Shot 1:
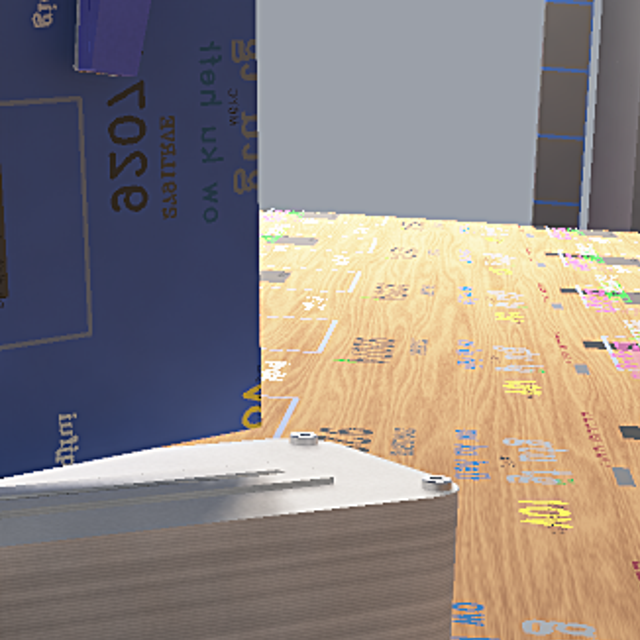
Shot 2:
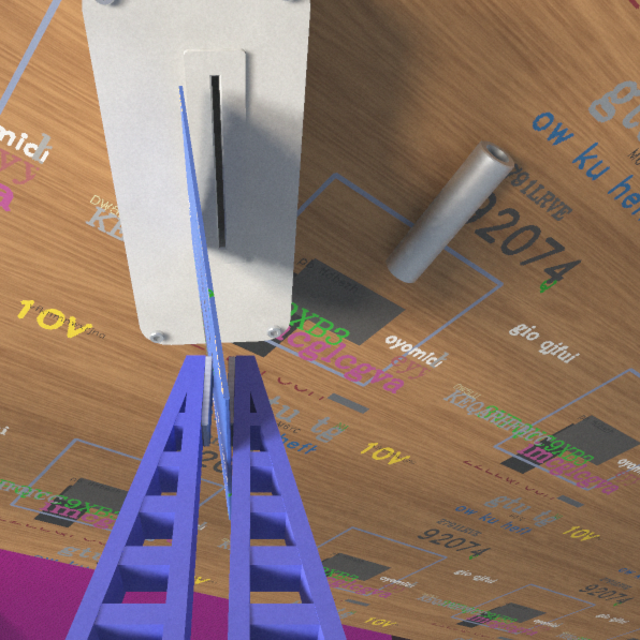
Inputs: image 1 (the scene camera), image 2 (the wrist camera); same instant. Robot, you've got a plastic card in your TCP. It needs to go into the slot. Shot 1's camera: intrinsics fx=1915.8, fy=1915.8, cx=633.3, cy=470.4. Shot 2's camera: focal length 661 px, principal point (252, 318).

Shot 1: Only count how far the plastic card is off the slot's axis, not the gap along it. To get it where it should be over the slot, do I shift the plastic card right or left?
right
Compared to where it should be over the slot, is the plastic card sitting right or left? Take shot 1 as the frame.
left
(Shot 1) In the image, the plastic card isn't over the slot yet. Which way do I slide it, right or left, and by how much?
Right, 2 mm
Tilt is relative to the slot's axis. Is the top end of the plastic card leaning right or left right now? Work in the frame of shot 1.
Left
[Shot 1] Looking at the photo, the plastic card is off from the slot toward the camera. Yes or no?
No
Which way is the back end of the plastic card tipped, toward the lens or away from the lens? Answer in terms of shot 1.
Toward the lens
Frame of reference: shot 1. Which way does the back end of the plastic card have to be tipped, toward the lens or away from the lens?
Away from the lens
